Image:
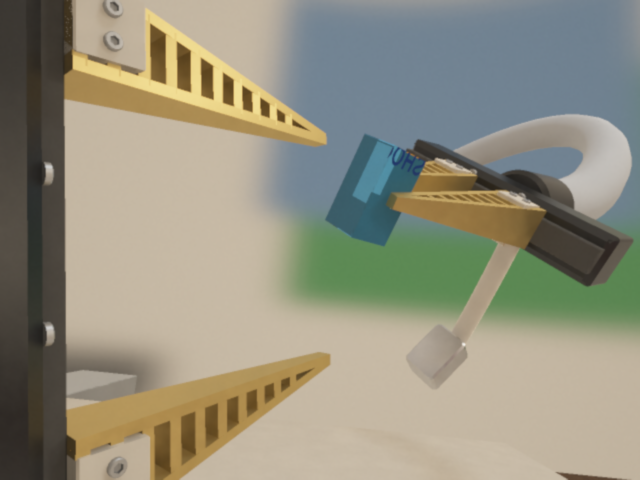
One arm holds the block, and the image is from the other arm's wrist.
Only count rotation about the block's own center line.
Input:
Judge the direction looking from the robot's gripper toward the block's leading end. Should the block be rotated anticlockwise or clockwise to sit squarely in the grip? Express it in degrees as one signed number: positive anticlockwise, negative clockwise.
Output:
4.6
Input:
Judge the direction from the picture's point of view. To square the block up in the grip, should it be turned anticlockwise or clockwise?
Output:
Clockwise
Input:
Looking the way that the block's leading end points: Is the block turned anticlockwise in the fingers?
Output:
No
